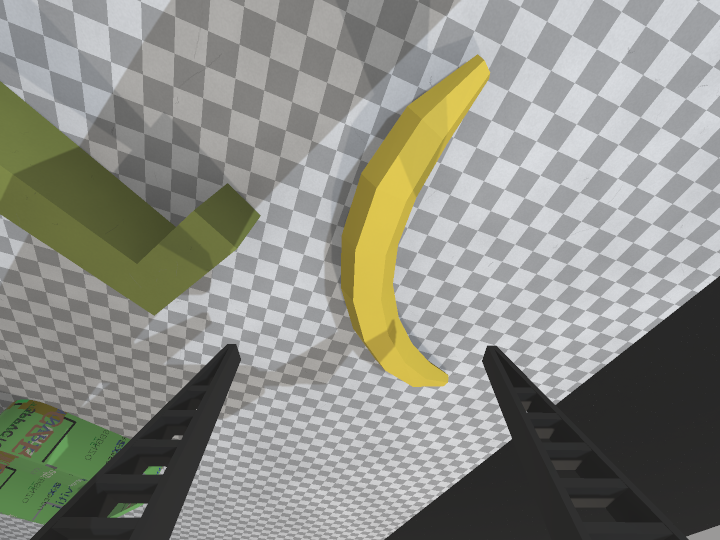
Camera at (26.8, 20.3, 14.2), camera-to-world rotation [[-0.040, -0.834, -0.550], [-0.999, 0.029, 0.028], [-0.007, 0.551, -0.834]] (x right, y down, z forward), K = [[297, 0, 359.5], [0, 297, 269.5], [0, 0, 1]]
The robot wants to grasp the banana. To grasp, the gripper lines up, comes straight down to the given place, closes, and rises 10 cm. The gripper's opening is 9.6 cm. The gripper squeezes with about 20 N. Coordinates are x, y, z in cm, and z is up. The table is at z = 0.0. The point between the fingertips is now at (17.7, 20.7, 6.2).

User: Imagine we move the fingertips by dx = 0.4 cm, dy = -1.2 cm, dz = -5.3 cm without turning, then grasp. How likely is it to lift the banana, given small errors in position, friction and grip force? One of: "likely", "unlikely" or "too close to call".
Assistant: likely
